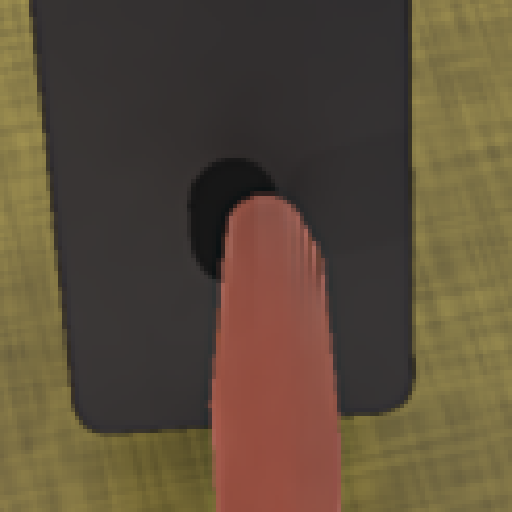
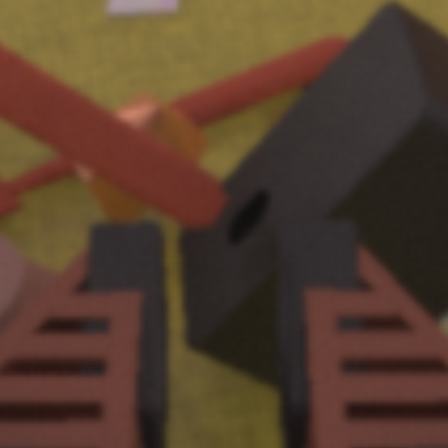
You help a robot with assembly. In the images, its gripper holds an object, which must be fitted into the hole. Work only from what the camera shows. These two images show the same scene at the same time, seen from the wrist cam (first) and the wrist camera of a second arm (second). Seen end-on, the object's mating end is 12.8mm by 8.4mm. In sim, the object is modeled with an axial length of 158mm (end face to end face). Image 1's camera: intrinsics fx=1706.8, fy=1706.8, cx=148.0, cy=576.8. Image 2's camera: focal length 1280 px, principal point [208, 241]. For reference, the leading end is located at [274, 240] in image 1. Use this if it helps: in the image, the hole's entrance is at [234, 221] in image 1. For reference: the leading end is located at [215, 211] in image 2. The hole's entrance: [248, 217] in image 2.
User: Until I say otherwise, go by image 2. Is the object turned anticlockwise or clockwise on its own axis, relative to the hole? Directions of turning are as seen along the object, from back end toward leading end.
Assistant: Anticlockwise
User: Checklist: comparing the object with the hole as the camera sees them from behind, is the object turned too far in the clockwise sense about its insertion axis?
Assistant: No
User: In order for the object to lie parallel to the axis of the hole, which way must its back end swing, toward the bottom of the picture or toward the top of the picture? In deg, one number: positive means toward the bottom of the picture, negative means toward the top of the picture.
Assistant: 3
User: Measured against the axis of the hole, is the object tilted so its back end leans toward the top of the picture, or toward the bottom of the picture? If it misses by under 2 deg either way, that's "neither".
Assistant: Up
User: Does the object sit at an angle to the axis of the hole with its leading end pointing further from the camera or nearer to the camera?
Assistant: Nearer
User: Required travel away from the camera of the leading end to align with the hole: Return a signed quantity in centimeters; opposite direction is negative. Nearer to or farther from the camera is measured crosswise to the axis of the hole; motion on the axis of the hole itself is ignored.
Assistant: 0.35
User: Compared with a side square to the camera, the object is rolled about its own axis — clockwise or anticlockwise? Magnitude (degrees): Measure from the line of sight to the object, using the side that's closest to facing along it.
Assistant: Hard to tell from this view: probably between 8 deg clockwise and 25 deg anticlockwise. A closer look or another angle would help.
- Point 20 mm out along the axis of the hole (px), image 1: [242, 270]
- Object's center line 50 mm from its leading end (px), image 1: [276, 391]
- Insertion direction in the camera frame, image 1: [0.00, -0.45, 0.90]
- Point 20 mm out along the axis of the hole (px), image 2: [174, 177]
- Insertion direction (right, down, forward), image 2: [0.80, 0.42, 0.43]
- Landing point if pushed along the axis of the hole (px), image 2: [249, 229]
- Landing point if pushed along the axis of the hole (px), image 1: [269, 219]
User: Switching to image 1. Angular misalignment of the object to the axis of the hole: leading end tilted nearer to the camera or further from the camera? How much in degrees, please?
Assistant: Further, 1 deg
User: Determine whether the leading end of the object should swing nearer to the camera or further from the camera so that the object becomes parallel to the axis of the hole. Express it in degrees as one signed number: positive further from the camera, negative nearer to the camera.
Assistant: -1
